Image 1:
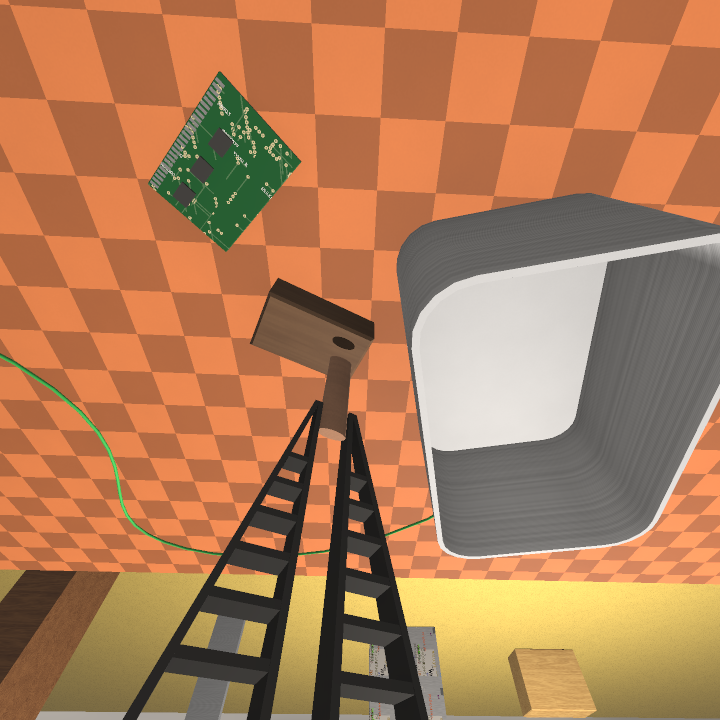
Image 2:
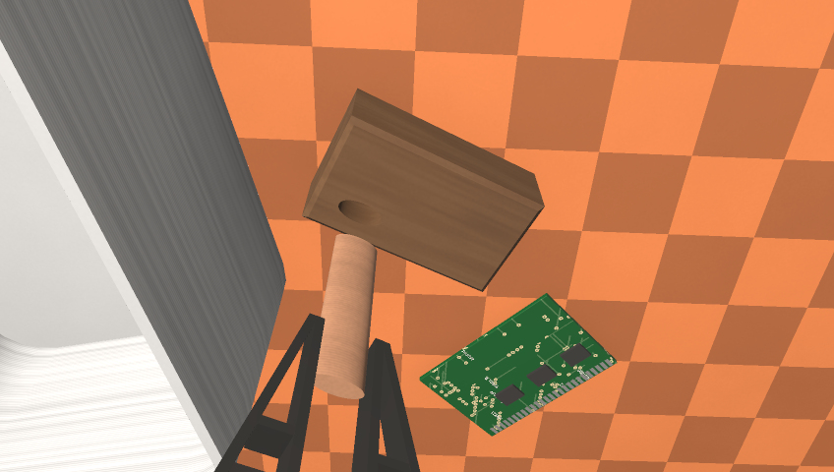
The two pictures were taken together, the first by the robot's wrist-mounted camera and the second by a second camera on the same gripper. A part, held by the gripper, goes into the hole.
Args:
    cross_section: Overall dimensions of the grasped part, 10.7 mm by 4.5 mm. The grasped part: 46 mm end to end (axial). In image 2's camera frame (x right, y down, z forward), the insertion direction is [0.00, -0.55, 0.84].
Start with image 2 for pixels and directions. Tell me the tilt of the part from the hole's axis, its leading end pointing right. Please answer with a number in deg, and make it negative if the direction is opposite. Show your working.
Leading end at (356, 245)
30 mm back along its center line: (345, 328)
If it were straight, that would be at (345, 328)
The difference has a component of 0.1 px left
At about 5.0 px/mm, that's 0.1 / 5.0 = 0.0 mm
Its back end leans asin(0.0 / 30) = 0° that way
So: 0
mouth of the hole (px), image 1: (343, 343)
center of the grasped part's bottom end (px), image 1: (340, 361)
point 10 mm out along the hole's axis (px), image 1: (342, 353)
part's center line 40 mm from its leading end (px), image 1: (332, 422)
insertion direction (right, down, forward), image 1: [0.00, -0.55, 0.83]
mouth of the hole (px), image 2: (360, 213)
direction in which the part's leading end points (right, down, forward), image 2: [0.00, -0.55, 0.84]
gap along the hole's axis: 15.7 mm
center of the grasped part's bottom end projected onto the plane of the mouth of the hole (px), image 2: (361, 211)
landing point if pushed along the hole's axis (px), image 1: (343, 344)
